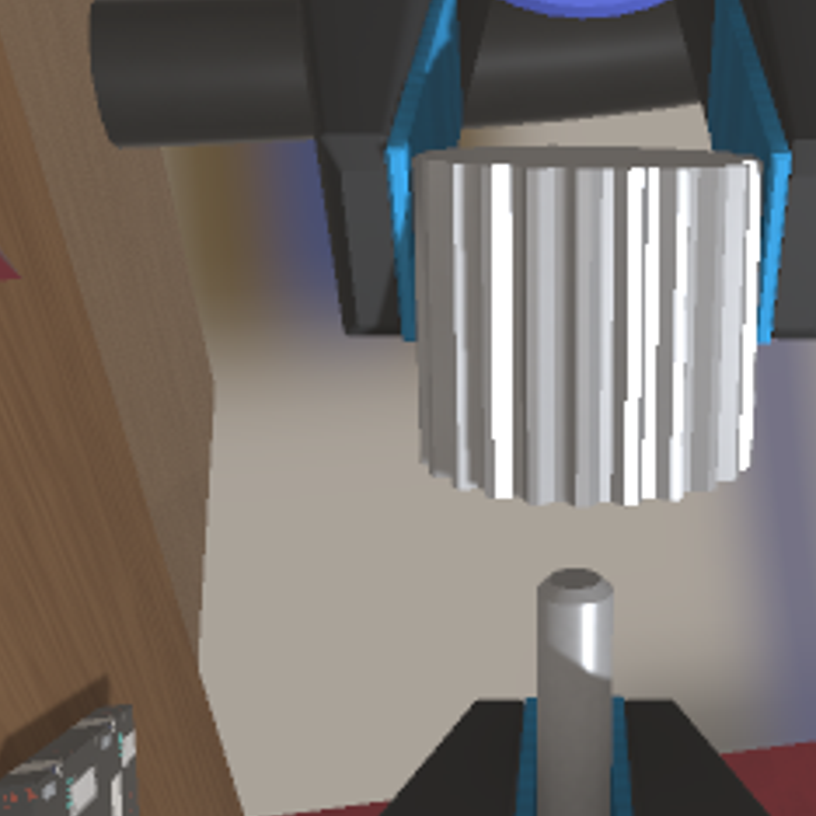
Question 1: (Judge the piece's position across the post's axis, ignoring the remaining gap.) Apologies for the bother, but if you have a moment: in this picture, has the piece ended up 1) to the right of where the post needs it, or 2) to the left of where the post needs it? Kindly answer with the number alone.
1
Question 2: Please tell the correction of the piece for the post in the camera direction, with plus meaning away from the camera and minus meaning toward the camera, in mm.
+1 mm
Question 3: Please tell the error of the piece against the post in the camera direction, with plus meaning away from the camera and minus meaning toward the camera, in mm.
-1 mm
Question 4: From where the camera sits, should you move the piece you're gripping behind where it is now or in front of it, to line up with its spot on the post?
Behind
